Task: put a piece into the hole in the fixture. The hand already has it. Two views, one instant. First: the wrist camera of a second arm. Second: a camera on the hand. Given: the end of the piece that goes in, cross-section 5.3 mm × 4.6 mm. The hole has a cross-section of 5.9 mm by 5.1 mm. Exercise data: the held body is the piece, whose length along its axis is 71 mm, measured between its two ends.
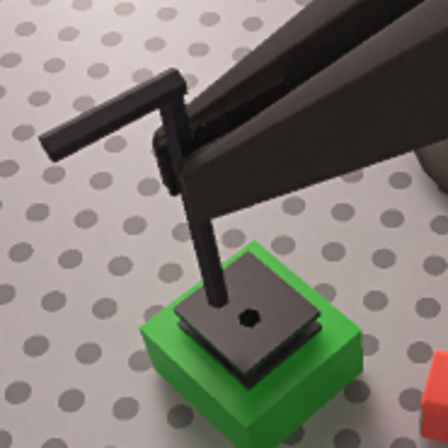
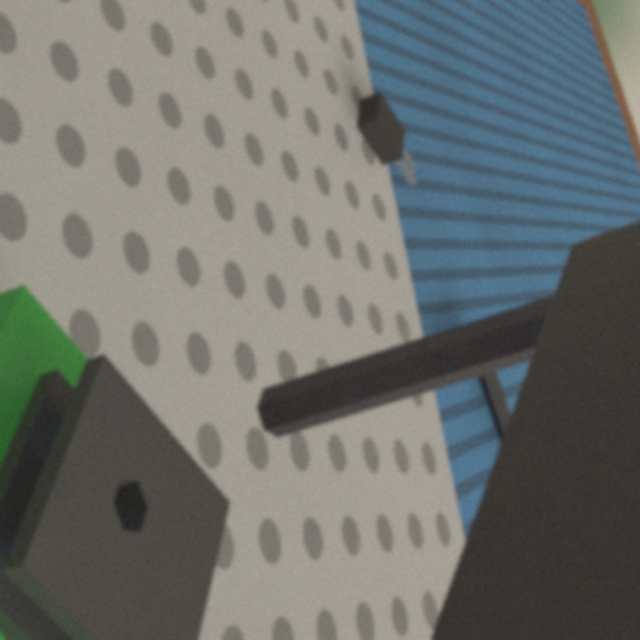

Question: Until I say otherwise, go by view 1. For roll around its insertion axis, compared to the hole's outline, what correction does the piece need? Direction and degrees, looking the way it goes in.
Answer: Counterclockwise 8°
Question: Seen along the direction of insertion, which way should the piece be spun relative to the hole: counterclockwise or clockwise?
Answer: It should be spun counterclockwise.
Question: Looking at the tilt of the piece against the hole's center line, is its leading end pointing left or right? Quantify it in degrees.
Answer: 0°
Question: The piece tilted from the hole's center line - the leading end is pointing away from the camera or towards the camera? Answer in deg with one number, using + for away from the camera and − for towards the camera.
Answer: 1
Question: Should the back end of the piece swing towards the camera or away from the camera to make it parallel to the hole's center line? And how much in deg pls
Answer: Away, 1°
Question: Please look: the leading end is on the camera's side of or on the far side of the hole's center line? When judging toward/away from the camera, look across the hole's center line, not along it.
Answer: Camera's side
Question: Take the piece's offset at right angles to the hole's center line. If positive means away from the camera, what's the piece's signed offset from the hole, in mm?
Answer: -3.5 mm
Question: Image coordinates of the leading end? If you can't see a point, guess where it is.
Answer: [218, 300]
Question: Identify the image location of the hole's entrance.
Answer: [249, 318]
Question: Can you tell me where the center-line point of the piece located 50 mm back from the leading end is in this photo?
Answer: [184, 155]
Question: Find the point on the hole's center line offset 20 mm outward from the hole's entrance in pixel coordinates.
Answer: [240, 270]
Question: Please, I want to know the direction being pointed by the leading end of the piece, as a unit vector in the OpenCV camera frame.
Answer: [-0.01, 0.51, 0.86]
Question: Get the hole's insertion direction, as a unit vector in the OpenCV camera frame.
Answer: [0.00, 0.52, 0.85]
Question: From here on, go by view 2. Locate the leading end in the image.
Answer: [268, 413]
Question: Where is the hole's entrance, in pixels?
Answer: [130, 504]
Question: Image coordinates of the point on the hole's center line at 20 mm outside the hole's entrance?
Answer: [297, 457]
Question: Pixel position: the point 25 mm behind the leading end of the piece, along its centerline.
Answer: [482, 346]
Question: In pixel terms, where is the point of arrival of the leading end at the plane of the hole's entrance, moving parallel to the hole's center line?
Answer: [150, 448]
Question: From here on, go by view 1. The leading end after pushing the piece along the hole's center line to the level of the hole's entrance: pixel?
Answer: [226, 335]
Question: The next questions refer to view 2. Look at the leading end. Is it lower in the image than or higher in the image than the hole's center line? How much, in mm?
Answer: Higher, 4.9 mm
